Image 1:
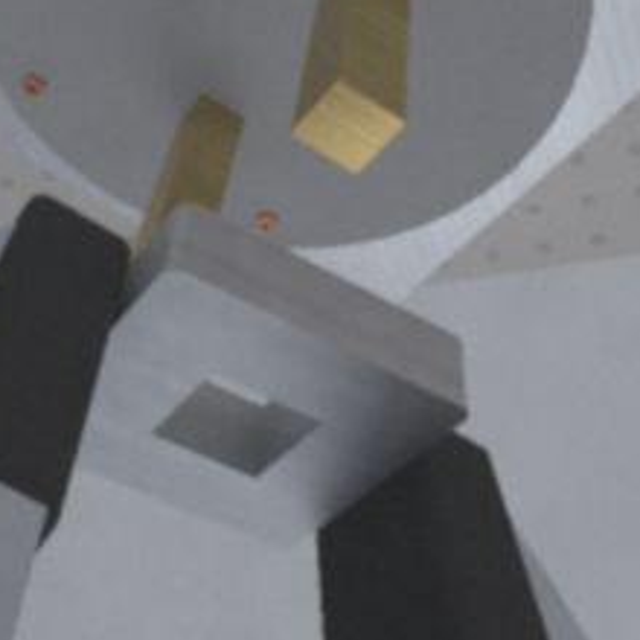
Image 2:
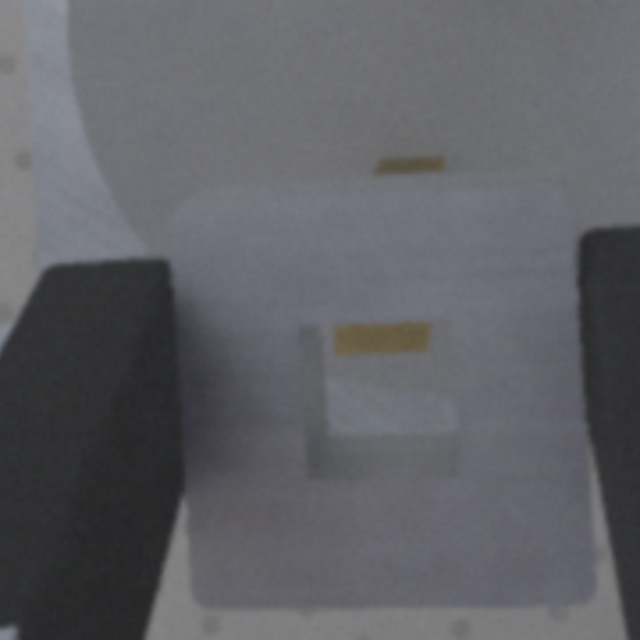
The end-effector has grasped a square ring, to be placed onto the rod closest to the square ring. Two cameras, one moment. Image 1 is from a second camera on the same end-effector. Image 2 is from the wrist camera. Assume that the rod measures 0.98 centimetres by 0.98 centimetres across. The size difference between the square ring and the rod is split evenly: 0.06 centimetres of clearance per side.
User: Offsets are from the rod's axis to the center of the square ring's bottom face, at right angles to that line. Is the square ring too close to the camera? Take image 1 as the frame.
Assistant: No.
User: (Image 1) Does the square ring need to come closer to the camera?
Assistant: Yes.
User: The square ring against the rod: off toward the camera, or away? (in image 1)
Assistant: away
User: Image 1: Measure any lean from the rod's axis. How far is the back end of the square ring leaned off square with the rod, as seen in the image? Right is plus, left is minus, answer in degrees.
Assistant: 3°
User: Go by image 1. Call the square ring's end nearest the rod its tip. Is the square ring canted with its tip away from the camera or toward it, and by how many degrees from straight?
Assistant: Tip toward the camera, 2°
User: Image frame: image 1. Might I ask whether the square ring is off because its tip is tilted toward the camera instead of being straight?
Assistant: Yes
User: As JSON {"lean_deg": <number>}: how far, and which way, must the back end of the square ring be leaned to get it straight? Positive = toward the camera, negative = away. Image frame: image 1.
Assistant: {"lean_deg": 2}
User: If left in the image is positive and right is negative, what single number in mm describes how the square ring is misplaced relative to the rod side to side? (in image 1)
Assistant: +6.7 mm
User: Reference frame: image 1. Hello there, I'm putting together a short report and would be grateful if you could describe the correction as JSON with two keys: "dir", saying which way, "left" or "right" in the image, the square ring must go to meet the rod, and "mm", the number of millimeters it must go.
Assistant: {"dir": "right", "mm": 6.7}
